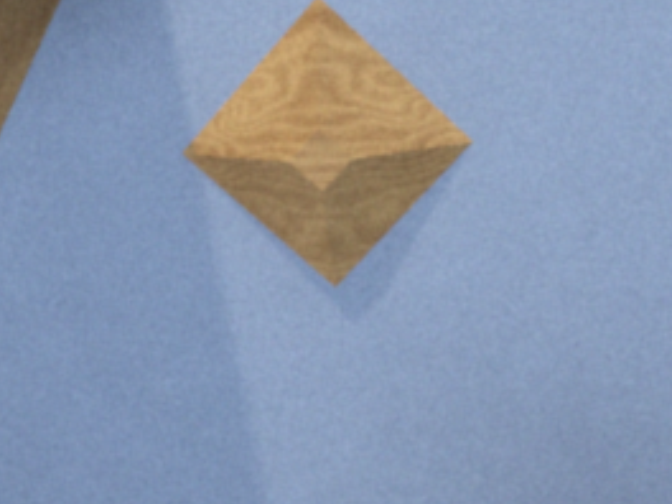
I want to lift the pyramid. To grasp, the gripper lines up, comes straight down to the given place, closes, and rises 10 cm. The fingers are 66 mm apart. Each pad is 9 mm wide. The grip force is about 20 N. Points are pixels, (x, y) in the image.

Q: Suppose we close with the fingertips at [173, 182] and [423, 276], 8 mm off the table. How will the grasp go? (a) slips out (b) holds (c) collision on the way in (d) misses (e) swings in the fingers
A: a
